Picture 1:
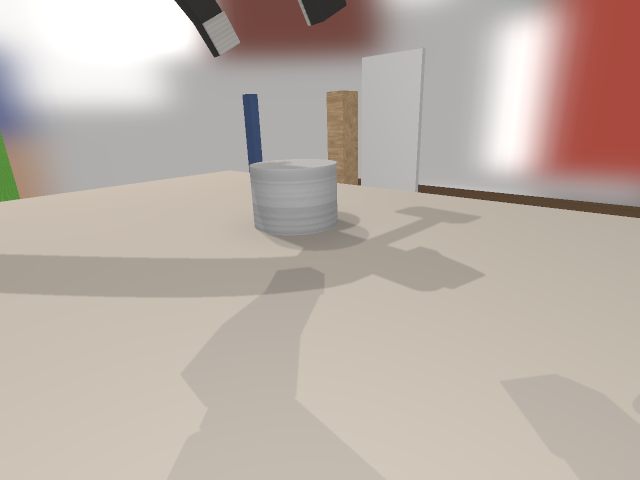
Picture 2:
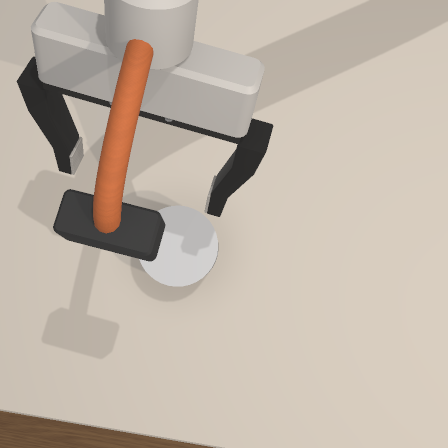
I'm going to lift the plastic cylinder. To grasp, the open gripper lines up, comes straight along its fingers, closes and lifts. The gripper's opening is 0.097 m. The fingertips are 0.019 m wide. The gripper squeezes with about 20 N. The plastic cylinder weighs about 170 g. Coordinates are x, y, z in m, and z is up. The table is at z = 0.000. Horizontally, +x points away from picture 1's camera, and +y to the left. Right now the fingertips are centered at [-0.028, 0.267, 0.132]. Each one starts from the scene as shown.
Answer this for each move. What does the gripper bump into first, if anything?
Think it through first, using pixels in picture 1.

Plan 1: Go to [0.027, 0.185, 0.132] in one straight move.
Path of the gripper's tip: [268, 36] to [386, 48]
Height above the table: 0.132 m to 0.132 m
Nothing is in the way.
Answer: Nothing

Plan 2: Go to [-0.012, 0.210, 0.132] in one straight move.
Path of the gripper's tip: [268, 36] to [358, 38]
Height above the table: 0.132 m to 0.132 m
Nothing is in the way.
Answer: Nothing

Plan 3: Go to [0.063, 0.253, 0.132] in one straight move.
Path of the gripper's tip: [268, 36] to [299, 58]
Height above the table: 0.132 m to 0.132 m
Nothing is in the way.
Answer: Nothing
